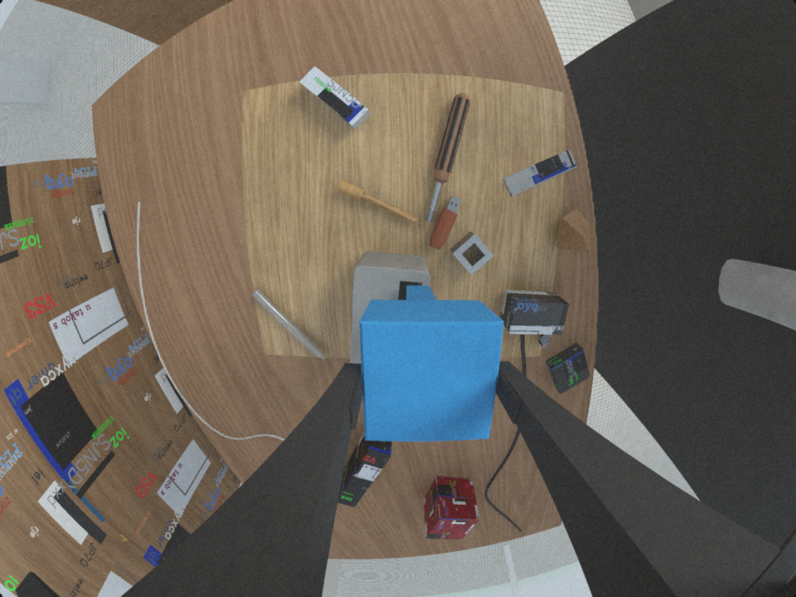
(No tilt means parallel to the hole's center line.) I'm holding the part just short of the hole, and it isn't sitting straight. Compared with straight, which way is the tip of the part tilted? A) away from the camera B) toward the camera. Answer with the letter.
A

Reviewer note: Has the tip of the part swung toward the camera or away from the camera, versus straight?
The tip has swung 9° away from the camera.

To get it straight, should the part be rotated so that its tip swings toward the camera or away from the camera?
Toward the camera

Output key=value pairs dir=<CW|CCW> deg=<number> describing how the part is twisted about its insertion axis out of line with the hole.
dir=CCW deg=5

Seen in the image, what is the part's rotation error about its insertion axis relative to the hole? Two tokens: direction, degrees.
anticlockwise 5

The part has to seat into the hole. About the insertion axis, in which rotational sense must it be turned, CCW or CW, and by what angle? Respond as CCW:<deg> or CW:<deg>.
CW:5

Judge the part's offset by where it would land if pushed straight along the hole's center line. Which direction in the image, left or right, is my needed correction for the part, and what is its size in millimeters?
Left, 5.8 mm
